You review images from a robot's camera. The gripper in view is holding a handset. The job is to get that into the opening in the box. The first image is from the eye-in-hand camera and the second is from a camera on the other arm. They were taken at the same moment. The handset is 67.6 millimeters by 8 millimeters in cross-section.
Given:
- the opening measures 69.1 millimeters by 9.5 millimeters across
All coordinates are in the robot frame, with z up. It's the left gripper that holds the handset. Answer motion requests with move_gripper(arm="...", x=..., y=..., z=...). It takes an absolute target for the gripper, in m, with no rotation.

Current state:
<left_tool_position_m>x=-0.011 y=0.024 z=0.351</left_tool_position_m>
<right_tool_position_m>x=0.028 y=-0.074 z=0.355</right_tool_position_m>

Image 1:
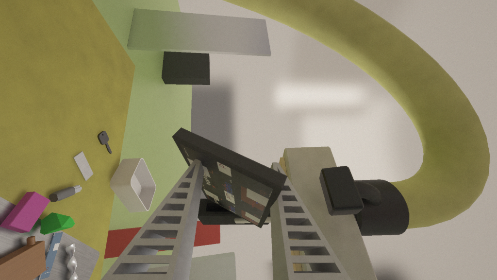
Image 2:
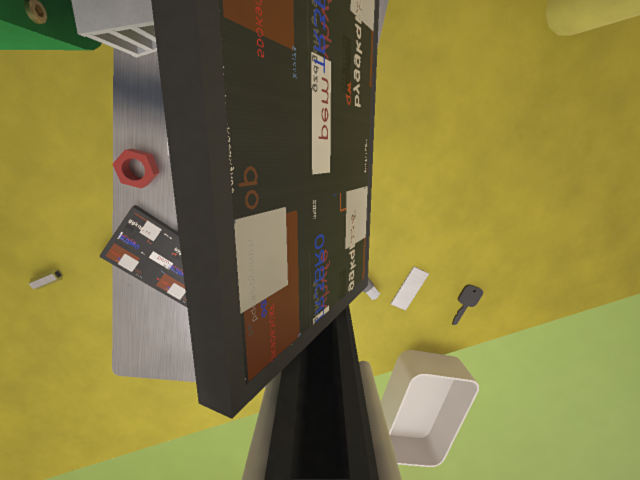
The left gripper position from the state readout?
x=-0.011 y=0.024 z=0.351
